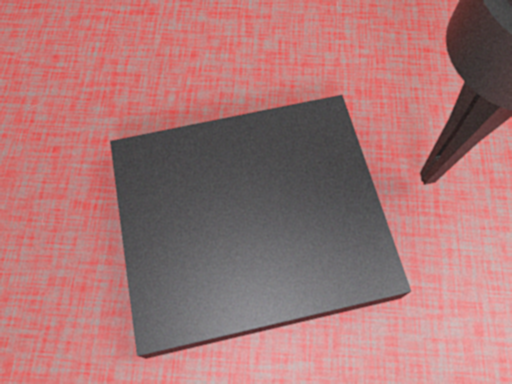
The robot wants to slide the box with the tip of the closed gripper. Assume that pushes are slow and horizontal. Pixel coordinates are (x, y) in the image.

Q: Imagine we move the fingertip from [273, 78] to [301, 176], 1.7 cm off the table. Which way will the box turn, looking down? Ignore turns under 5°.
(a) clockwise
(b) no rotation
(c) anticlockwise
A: a
